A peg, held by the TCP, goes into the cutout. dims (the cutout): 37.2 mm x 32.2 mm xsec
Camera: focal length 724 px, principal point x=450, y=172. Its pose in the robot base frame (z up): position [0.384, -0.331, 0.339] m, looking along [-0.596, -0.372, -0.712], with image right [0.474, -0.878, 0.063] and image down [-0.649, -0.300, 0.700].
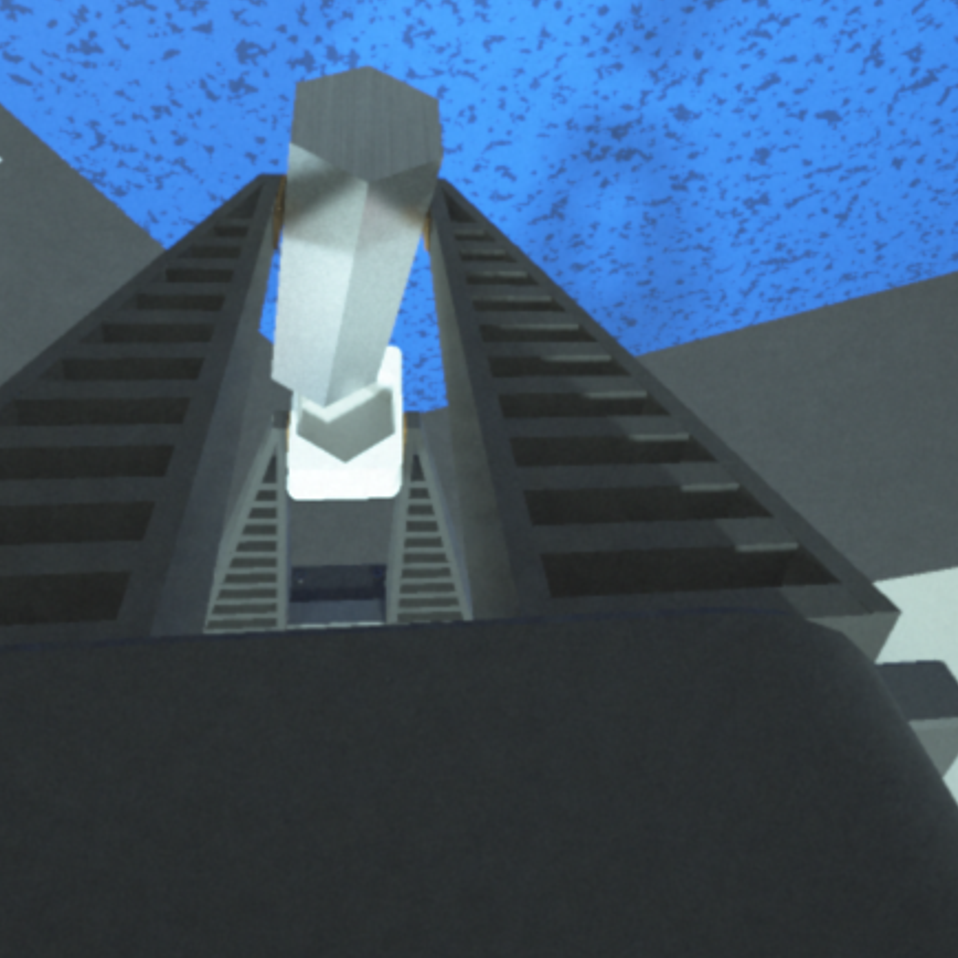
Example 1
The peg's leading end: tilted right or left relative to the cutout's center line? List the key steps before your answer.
Leading end at x=326, y=352
50 mm back along its center line: x=344, y=250
If it were straight, that would be at x=323, y=269
The difference has a component of 21.4 px right
At about 4.24 px/mm, that's 21.4 / 4.24 = 5.0 mm
Its rear end leans asin(5.0 / 50) = 6° that way, so its leading end points left
So: Left

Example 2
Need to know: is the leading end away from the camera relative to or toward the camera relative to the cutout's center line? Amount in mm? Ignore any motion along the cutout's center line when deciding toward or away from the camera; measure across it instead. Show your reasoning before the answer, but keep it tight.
Leading end at x=326, y=352, cutout at x=347, y=405
Gap along the axis ≈ 36.5 mm
Pushed straight in, it lands at x=327, y=396
Its miss has a component of 10.2 px away from the camera
Scale that way ≈ 3.0 px/mm
Offset = 10.2 / 3.0 = 3.4 mm
So: Away, 3.4 mm

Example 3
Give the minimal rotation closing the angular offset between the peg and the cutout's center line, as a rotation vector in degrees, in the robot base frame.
[2, -6, 5]

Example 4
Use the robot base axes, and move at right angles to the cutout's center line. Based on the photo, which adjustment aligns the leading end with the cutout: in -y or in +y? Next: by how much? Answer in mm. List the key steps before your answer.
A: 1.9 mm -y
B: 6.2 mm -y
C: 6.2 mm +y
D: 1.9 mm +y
Move right ≈ 6.3 mm, along [0.38, -0.92, -0.05]
Move away from the camera ≈ -3.4 mm, along [0.13, 0.11, -0.99]
y: 6.3 × -0.92 + -3.4 × 0.11 = -6.2 mm
So: B

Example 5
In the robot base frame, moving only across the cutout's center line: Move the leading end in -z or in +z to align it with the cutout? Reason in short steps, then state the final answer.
Move right ≈ 6.3 mm, along [0.38, -0.92, -0.05]
Move away from the camera ≈ -3.4 mm, along [0.13, 0.11, -0.99]
z: 6.3 × -0.05 + -3.4 × -0.99 = 3.1 mm
So: +z

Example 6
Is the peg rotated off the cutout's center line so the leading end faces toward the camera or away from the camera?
Toward

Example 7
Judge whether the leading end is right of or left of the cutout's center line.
Left

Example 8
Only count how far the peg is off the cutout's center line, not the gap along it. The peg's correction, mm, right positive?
6.3 mm

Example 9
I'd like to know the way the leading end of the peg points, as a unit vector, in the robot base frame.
[-0.96, -0.28, -0.05]

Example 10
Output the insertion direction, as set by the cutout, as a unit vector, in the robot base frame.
[-0.92, -0.37, -0.16]
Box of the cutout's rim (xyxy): [296, 354, 396, 460]
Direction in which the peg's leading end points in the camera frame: [-0.21, 0.67, 0.71]
